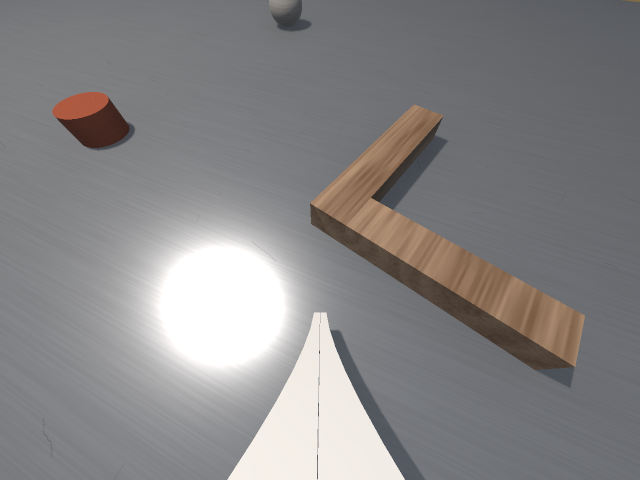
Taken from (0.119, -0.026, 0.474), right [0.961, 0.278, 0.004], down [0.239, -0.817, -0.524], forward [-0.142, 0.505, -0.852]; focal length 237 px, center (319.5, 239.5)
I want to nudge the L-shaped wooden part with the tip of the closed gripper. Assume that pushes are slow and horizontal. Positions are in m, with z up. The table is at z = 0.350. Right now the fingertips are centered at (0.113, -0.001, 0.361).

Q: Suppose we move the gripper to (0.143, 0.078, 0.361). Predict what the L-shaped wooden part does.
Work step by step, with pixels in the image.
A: The push goes from (320, 321) to (403, 207).
In the image, it goes mostly up.
The center of mass is at (406, 206).
The push's line passes through the center of mass.
Pushing up, through the center of mass, slides it with almost no turn.
Answer: It slides along with almost no turn.
